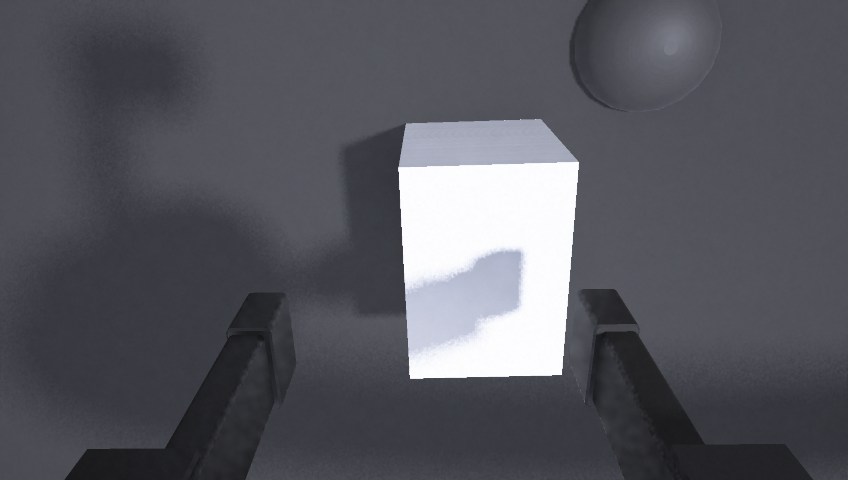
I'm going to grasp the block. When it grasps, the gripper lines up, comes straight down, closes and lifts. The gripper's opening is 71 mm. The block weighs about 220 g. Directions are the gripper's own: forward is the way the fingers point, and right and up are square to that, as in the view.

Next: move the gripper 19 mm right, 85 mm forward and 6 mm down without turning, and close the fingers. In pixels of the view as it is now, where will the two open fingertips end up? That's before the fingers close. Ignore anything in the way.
[390, 224] and [569, 222]

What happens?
It's held firmly, and lifts cleanly.

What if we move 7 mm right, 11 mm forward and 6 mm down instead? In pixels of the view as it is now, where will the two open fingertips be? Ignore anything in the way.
[327, 326] and [584, 324]

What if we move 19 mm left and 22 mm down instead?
[231, 398] and [494, 396]

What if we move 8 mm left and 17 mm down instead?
[270, 383] and [536, 381]

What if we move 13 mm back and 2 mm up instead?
[278, 353] and [586, 350]

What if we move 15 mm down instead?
[298, 378] and [567, 375]

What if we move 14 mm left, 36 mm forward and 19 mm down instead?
[281, 318] and [497, 316]
